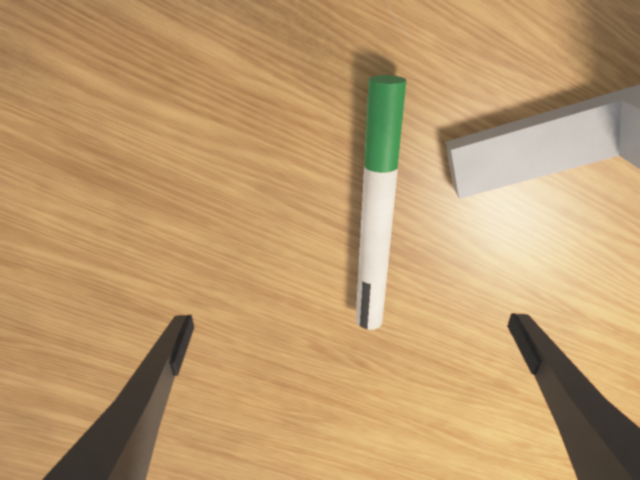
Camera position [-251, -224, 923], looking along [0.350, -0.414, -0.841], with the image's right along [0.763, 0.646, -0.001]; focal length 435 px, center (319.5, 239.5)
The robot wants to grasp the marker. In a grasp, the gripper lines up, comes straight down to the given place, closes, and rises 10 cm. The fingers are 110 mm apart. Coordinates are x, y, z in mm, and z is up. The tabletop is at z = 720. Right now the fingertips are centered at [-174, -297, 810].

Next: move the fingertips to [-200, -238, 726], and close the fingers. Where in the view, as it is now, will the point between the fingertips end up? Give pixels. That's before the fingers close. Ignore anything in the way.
[388, 80]

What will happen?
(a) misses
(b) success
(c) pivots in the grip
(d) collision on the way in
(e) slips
b
